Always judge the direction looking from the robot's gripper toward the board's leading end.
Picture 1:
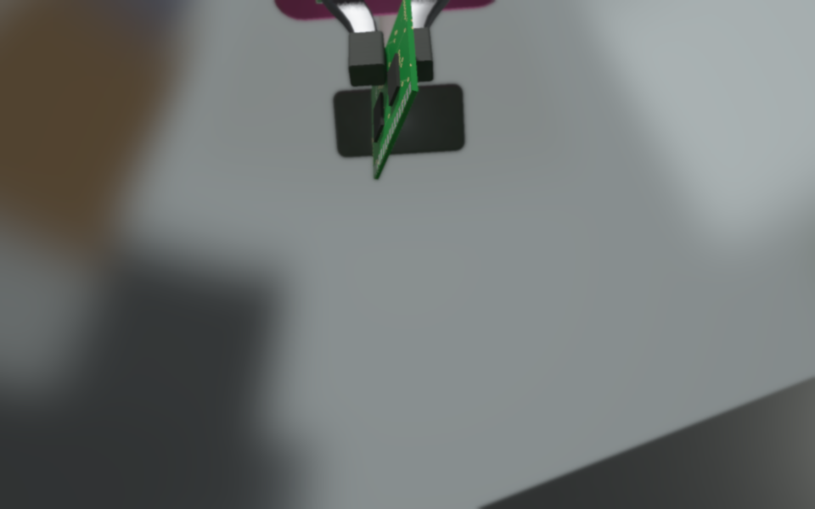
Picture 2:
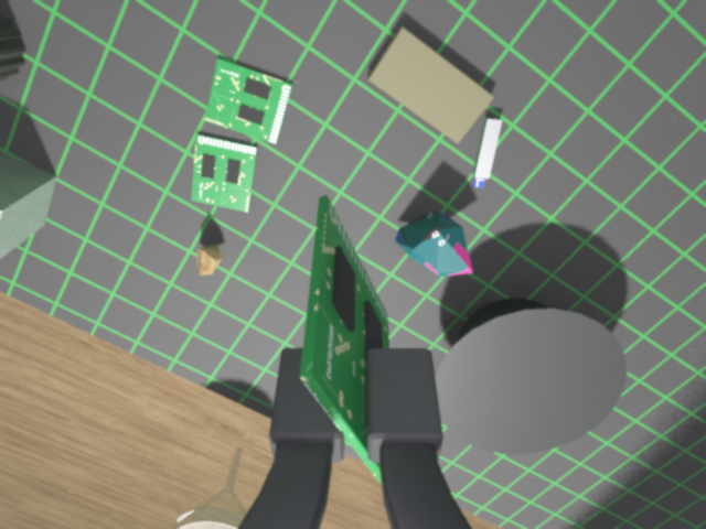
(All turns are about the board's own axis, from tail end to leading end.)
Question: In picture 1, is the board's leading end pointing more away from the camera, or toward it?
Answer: Toward
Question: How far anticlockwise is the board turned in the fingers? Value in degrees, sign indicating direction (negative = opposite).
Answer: +22
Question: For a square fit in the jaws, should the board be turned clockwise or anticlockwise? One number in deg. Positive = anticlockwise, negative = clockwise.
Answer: -22
